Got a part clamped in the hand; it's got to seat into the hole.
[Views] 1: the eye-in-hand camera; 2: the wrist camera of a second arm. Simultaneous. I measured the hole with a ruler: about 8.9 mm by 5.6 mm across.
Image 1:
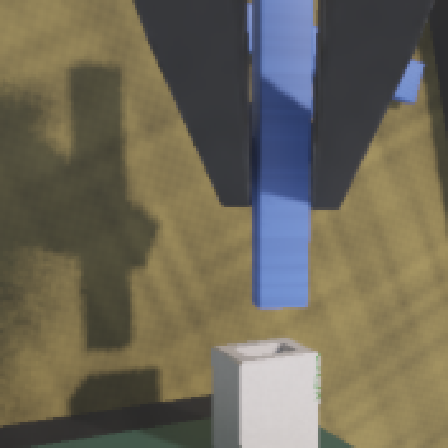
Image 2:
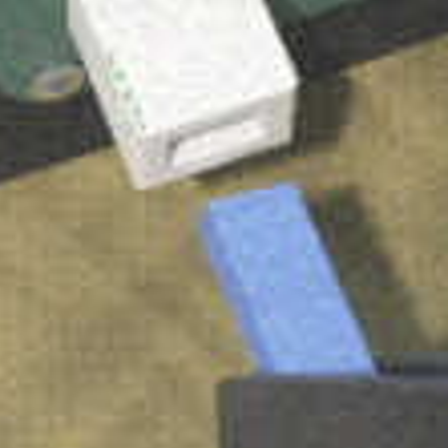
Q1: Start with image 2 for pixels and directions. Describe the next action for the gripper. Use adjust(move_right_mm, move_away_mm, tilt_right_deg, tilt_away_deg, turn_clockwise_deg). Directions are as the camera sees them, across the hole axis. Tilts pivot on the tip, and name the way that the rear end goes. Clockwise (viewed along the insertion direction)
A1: adjust(0.0, 3.4, 0, 0, -12)
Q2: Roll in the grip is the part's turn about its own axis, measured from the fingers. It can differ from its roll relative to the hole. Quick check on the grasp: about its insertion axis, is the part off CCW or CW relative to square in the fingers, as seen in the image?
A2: CCW
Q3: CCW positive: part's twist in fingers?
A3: +16.3°
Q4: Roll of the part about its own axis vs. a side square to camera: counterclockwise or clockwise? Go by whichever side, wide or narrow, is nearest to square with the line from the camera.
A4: Clockwise
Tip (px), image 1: (279, 304)
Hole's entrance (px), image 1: (265, 349)
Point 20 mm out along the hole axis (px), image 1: (266, 222)
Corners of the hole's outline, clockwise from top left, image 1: (232, 348), (281, 342), (298, 350), (248, 356)
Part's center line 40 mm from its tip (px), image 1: (282, 24)
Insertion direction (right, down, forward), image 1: [-0.04, 0.94, 0.34]
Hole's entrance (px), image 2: (217, 139)
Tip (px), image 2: (246, 206)
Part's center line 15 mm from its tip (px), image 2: (315, 367)
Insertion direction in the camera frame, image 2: [-0.36, -0.82, 0.45]
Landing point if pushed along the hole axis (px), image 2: (210, 123)
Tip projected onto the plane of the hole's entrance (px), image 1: (279, 353)
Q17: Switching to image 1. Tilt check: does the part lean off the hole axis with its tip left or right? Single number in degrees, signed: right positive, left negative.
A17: 0.0
